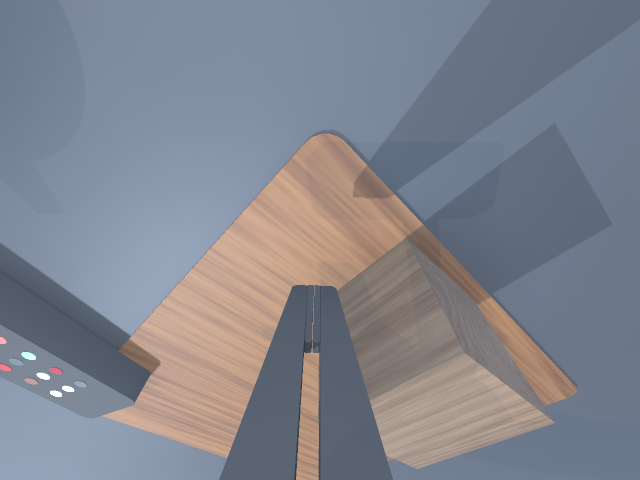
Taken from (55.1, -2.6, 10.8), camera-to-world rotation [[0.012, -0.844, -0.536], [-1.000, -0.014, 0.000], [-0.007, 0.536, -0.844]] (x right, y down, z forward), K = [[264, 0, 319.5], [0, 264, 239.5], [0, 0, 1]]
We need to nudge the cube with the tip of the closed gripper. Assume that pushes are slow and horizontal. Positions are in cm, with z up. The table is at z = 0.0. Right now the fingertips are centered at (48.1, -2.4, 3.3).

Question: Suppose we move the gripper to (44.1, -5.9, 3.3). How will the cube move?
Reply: It slides, and turns counterclockwise by about 5° (seen from above).

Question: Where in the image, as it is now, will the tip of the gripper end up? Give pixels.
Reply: (388, 355)
